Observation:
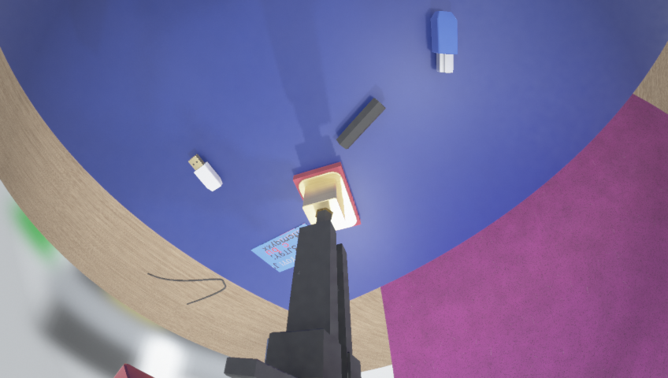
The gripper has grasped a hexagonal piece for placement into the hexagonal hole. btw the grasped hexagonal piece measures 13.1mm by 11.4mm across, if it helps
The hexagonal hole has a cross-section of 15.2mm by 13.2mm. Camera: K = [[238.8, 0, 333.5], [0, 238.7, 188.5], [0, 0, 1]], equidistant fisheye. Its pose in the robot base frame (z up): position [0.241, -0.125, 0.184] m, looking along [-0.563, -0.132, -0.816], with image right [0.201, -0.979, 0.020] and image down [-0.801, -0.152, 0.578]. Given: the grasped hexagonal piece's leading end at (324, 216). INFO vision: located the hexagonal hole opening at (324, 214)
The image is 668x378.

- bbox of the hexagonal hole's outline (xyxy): [315, 207, 332, 221]
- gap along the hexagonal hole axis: 2.0 mm
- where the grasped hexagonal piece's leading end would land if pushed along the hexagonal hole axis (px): (324, 214)
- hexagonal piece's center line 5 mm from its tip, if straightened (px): (323, 220)

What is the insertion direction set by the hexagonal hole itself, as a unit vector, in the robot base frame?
[0.00, 0.00, -1.00]

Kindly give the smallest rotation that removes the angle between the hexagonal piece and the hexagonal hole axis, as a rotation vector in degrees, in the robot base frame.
[4, -7, 0]

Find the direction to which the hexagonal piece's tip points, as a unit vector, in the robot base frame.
[-0.11, -0.06, -0.99]

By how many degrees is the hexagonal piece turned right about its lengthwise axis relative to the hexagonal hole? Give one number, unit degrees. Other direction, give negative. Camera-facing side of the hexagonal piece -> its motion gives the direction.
-2
